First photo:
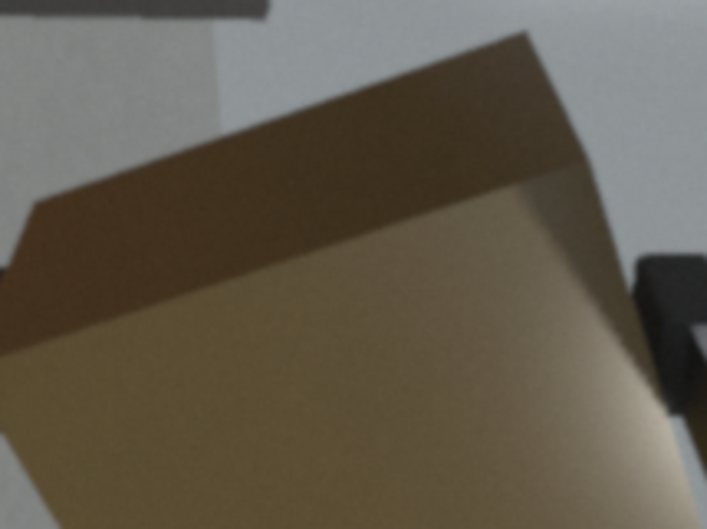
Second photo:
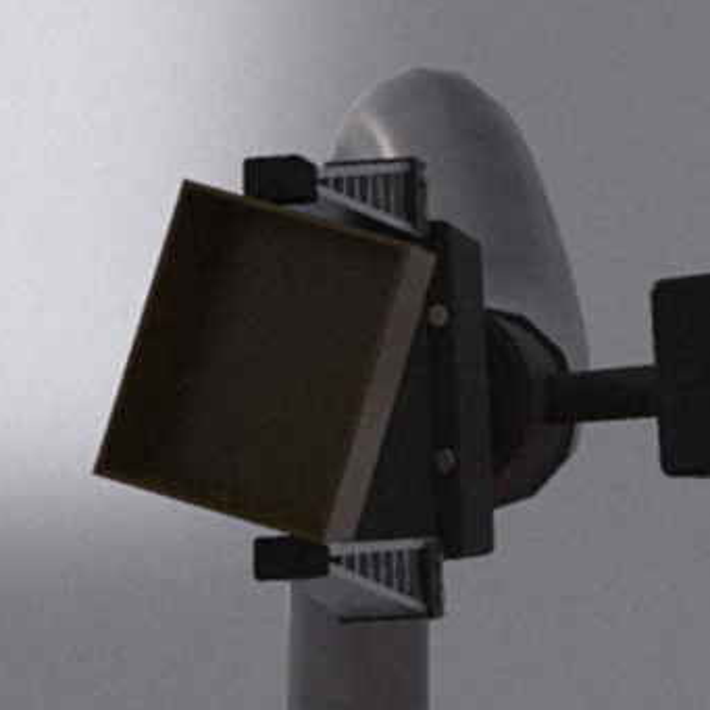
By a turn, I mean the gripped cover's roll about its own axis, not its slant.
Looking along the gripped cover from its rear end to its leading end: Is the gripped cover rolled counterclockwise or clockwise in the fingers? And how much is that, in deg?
19 degrees counterclockwise
